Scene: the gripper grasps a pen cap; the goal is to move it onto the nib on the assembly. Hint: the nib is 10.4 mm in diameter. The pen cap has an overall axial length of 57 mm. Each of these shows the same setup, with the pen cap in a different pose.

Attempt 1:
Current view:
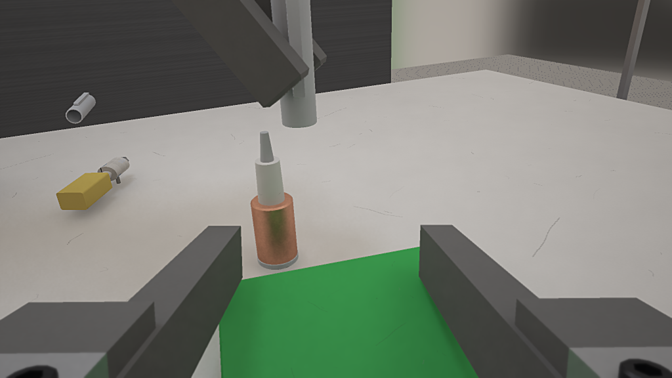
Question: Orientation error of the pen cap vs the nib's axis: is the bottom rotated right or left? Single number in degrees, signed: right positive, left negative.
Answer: 0.0
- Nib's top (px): [264, 132]
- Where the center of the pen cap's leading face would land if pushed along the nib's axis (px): [299, 125]

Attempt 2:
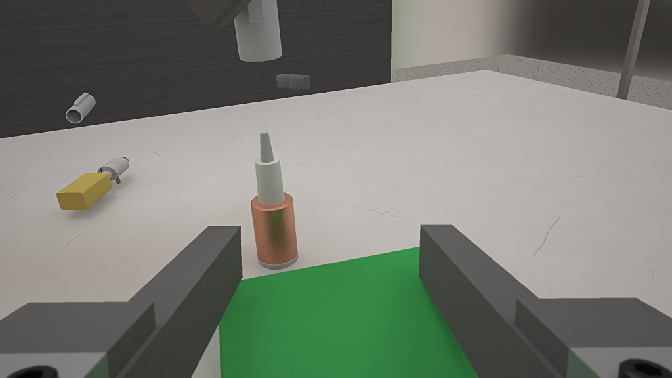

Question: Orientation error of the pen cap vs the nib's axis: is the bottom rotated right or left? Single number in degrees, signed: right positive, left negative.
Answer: 1.0
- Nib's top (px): [264, 132]
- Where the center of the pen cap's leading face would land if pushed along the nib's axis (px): [270, 143]

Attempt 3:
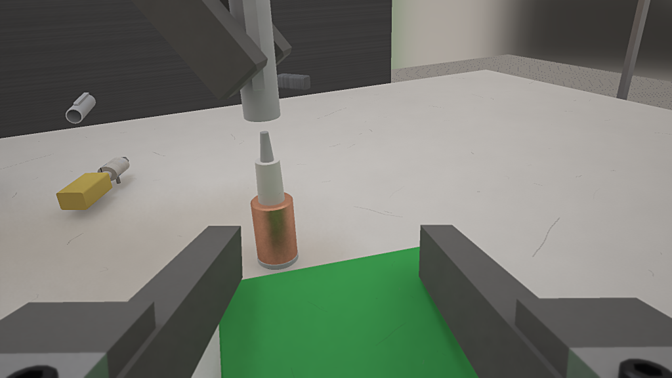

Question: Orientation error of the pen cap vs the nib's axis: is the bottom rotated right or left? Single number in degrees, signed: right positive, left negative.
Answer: 0.0
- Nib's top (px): [264, 132]
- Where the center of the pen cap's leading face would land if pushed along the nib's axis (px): [264, 132]

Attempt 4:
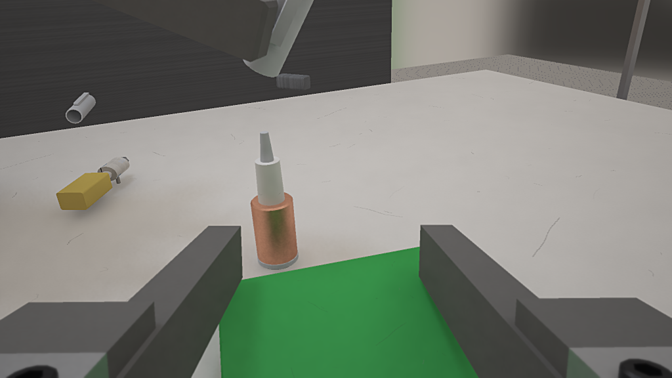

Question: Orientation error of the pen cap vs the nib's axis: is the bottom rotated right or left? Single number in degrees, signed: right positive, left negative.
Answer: -28.4
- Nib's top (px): [264, 132]
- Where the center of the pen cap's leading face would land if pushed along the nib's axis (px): [267, 132]

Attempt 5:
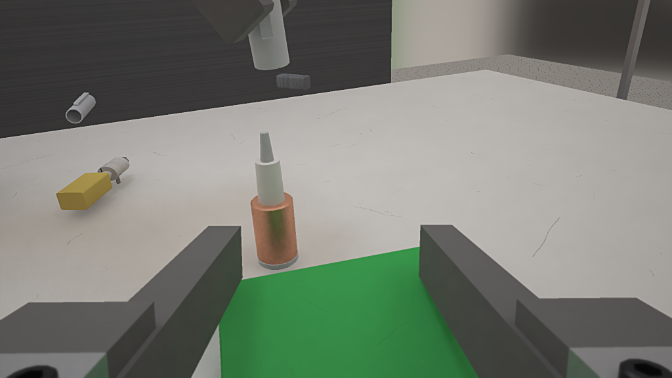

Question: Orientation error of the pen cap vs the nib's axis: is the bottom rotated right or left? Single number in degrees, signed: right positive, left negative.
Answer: 4.6
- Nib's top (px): [264, 132]
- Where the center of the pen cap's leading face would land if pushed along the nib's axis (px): [277, 120]

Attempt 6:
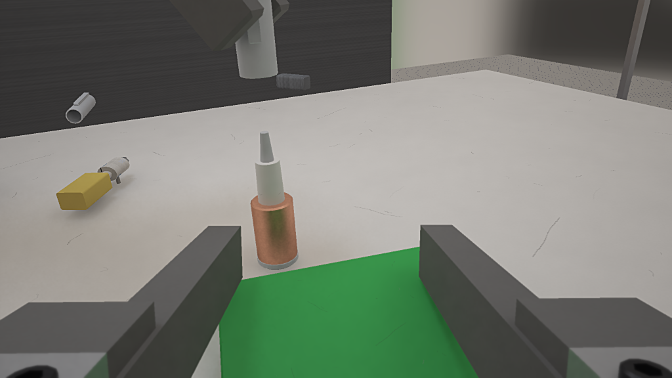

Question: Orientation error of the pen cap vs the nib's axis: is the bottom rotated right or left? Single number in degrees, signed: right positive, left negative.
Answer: 0.2
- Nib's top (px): [264, 132]
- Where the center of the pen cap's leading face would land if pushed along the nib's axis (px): [265, 132]

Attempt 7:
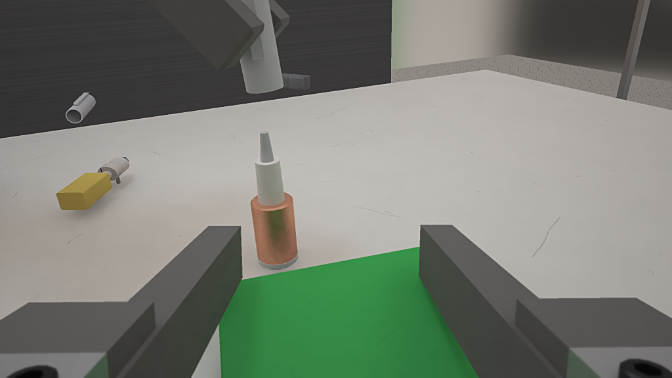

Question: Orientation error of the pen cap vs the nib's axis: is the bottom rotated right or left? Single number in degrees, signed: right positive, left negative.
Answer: 5.1
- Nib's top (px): [264, 132]
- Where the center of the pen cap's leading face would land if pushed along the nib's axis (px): [269, 131]

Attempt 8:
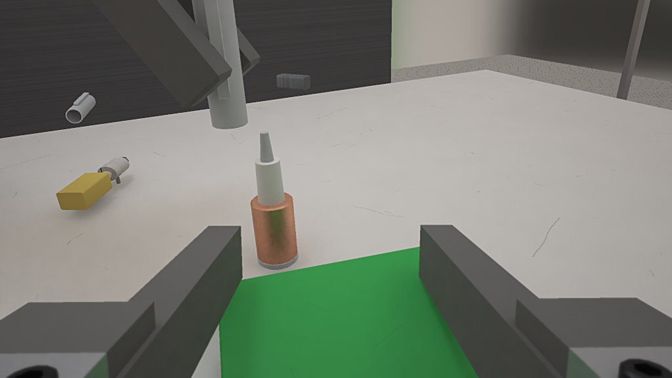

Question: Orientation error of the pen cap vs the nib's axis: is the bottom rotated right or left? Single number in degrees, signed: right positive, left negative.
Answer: 0.0
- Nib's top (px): [264, 132]
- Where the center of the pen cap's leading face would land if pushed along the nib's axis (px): [231, 130]
